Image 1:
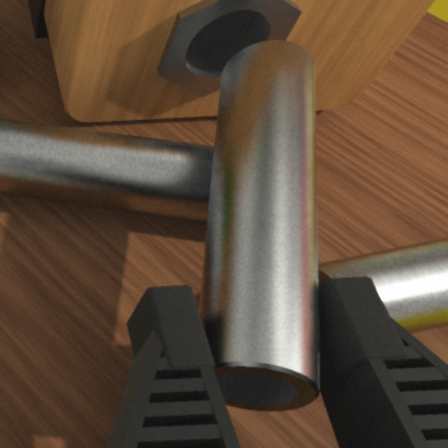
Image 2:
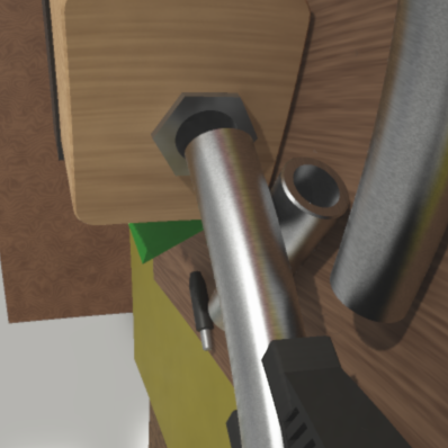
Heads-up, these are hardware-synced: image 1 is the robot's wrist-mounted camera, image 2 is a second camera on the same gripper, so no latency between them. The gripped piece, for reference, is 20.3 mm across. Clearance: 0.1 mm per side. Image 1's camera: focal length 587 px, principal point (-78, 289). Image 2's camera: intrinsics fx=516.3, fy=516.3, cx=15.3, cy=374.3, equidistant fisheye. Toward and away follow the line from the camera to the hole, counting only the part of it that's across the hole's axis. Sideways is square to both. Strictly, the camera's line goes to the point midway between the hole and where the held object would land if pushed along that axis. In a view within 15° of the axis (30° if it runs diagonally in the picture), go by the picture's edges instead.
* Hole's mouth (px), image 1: (226, 45)
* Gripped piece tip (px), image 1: (266, 75)
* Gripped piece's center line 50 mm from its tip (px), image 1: (259, 234)
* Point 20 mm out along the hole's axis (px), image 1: (251, 98)
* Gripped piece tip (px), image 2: (219, 149)
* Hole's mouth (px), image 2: (206, 137)
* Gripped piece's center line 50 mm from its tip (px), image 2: (262, 316)
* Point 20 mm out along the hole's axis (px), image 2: (227, 177)
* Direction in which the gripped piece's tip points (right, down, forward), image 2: [-0.09, -0.98, 0.19]
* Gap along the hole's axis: 13.4 mm
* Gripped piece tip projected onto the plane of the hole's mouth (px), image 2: (205, 123)
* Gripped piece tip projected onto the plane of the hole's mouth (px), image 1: (249, 40)
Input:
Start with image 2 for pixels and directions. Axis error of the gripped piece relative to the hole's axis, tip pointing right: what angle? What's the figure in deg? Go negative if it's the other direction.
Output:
9
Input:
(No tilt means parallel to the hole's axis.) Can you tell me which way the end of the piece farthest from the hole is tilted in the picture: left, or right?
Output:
Left
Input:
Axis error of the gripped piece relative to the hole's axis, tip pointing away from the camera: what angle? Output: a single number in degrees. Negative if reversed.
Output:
-17
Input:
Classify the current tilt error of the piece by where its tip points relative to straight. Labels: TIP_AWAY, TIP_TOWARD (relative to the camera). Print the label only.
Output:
TIP_TOWARD
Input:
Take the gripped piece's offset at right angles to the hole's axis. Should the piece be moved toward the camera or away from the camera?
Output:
away from the camera
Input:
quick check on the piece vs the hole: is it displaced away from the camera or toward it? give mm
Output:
toward the camera, 5.2 mm
